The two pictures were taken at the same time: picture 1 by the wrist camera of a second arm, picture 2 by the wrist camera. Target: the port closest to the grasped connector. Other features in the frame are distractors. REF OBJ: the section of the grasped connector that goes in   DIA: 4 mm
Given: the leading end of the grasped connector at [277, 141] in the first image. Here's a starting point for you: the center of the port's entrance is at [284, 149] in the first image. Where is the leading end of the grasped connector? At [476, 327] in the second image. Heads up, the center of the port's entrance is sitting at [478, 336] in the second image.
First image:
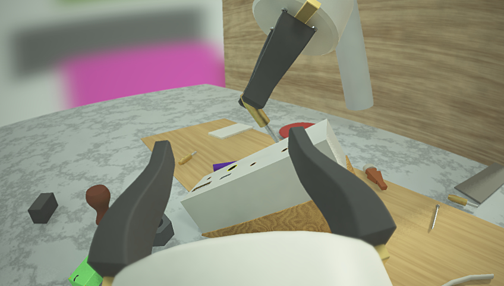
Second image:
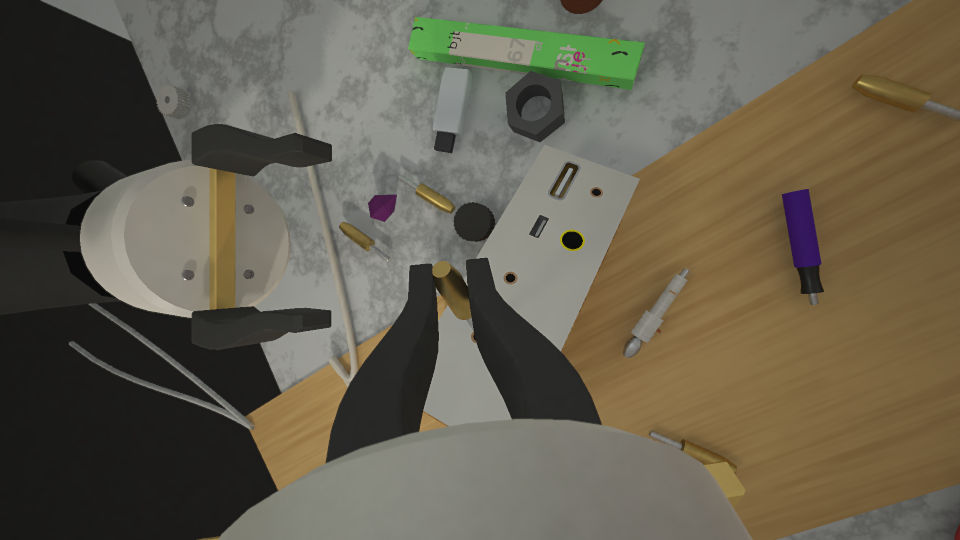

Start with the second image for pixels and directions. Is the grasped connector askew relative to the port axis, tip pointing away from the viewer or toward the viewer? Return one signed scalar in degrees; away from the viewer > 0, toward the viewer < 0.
-9

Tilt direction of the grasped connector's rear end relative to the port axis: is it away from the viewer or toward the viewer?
away

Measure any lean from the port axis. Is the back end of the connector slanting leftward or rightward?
It slants leftward.

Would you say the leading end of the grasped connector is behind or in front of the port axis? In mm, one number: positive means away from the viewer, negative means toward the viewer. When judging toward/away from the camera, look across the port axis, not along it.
+1.4
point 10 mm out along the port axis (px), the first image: [278, 139]
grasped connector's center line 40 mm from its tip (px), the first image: [248, 100]
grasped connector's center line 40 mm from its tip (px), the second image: [447, 278]
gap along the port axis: 8.5 mm
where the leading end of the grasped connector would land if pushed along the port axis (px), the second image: [478, 333]
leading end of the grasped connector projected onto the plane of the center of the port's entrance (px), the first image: [283, 150]
